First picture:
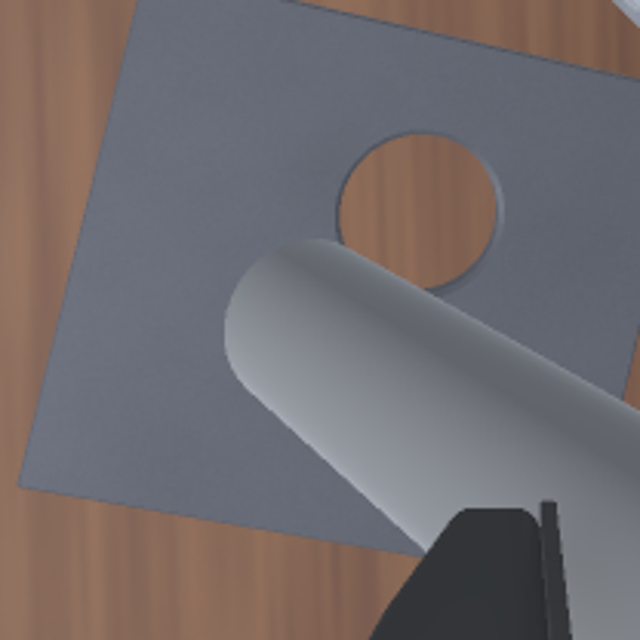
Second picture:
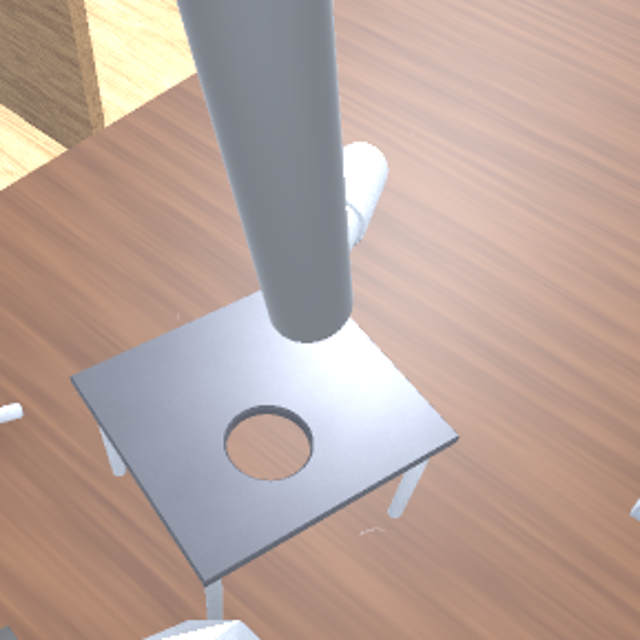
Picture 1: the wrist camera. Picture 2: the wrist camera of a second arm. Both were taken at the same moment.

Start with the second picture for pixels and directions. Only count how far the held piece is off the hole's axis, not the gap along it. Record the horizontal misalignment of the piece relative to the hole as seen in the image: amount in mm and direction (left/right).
6 mm right

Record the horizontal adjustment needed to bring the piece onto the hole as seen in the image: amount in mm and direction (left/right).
6 mm left

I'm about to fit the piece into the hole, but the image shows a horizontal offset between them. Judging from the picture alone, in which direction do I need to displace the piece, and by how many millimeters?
Left, 6 mm.

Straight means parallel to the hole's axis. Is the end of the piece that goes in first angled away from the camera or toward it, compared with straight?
away

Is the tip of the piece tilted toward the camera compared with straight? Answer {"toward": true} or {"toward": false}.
{"toward": false}

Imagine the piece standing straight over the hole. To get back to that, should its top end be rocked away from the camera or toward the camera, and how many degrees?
Away from the camera, 13.9 degrees.

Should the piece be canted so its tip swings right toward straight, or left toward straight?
Left

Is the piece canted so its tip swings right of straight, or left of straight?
Right

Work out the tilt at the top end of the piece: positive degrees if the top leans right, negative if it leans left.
-10.7°

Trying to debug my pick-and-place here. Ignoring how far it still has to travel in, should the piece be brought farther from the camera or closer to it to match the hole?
Closer

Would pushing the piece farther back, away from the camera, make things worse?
Yes
